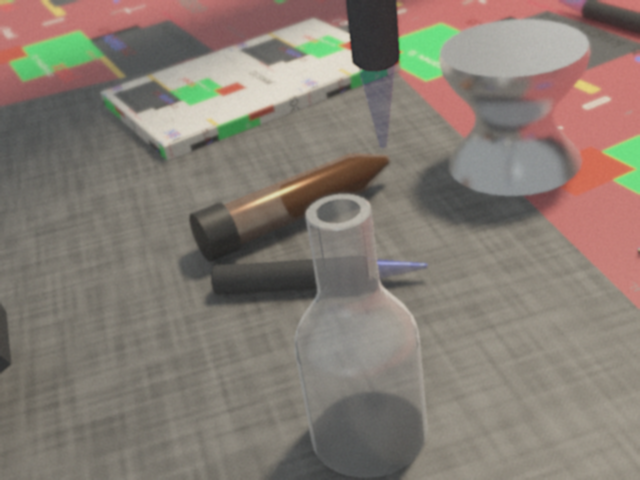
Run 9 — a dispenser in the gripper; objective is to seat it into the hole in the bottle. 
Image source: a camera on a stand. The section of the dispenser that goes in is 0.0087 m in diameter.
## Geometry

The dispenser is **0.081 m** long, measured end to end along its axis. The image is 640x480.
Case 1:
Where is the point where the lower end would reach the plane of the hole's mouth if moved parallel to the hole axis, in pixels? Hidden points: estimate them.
(389, 203)
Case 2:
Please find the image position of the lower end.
(383, 146)
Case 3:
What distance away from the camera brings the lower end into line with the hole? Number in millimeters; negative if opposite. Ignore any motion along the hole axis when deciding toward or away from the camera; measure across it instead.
0
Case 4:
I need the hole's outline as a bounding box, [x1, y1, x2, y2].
[315, 198, 360, 223]
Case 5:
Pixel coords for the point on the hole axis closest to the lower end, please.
(330, 154)
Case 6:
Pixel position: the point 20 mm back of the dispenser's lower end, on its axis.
(377, 71)
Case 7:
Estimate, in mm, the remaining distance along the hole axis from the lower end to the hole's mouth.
16 mm
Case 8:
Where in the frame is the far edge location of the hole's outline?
(337, 199)
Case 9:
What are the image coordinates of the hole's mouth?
(338, 210)
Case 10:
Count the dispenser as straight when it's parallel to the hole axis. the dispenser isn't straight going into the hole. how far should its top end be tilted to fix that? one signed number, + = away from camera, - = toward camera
+3°
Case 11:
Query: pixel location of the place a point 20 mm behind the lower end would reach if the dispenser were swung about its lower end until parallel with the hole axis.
(375, 69)
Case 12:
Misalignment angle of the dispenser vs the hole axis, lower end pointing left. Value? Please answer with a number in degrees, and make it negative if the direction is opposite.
1
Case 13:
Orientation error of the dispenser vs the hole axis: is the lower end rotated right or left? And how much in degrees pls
1° left
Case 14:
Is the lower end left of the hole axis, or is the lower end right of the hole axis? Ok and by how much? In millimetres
13 mm right
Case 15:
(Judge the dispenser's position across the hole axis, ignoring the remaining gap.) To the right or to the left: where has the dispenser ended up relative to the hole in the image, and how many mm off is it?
To the right, 13 mm
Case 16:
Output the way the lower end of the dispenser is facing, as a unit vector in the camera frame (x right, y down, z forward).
[0.11, 0.79, 0.60]
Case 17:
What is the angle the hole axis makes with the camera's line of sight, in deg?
58
